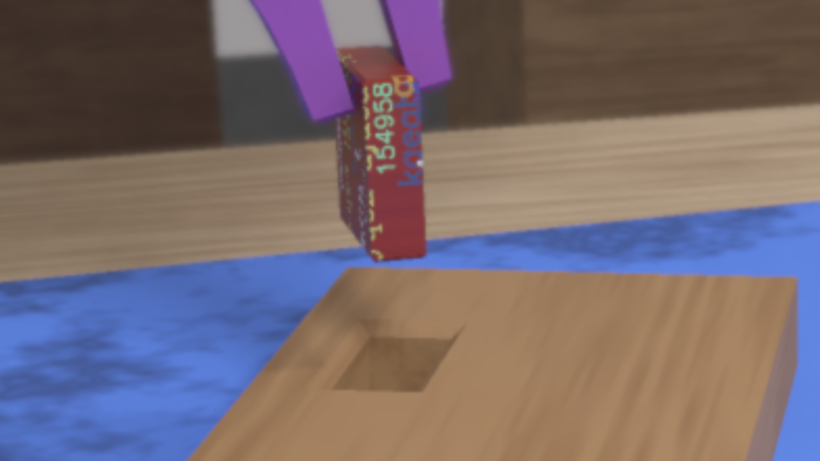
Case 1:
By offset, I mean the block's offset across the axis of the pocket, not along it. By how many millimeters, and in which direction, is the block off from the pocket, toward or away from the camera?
6.9 mm away from the camera
